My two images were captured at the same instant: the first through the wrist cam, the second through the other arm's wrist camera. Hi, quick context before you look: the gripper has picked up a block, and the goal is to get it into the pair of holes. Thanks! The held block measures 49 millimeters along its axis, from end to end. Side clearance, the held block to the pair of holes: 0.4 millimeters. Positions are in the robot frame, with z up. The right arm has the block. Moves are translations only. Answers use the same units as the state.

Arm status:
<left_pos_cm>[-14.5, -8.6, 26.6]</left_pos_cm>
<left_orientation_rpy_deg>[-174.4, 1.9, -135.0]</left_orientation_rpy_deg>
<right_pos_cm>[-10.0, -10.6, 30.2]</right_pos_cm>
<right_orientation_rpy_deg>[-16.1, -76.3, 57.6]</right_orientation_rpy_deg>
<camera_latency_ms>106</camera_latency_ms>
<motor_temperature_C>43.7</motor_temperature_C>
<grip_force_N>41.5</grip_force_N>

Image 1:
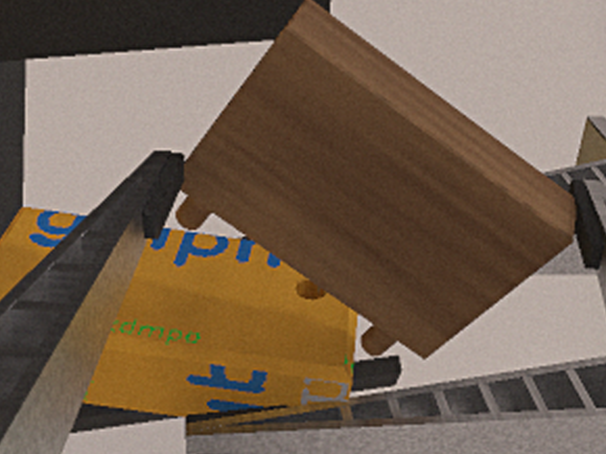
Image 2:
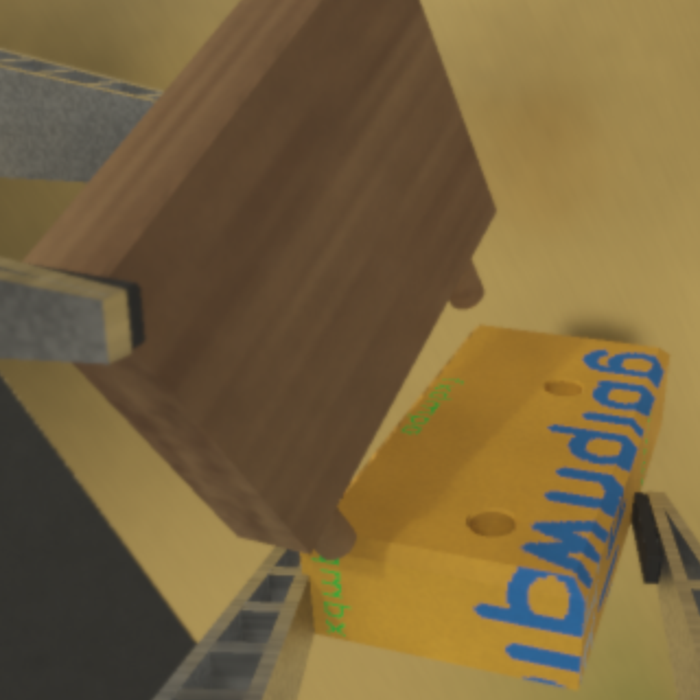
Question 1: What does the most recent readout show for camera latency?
106 ms
